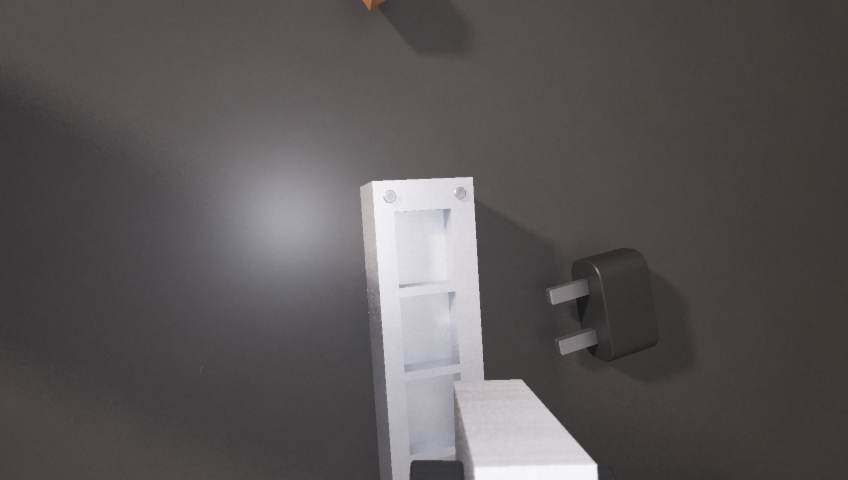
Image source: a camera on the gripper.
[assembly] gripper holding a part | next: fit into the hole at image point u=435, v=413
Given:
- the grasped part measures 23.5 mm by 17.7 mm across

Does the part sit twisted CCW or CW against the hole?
It sits twisted 3° CW.
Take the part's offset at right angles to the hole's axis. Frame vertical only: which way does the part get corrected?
Toward the bottom
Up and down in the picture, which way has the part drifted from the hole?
Up
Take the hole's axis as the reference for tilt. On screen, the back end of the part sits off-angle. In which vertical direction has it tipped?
Up
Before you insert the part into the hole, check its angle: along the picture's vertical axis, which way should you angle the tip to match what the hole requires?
Up
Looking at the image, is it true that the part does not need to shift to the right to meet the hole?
No
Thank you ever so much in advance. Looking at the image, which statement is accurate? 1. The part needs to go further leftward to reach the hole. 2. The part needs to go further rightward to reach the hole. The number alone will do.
2
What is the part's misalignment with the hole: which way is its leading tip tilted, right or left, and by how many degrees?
Right, 16 degrees
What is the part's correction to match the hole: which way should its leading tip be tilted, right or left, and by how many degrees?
Left, 16 degrees
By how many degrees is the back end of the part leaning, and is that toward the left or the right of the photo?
16°, toward the left.
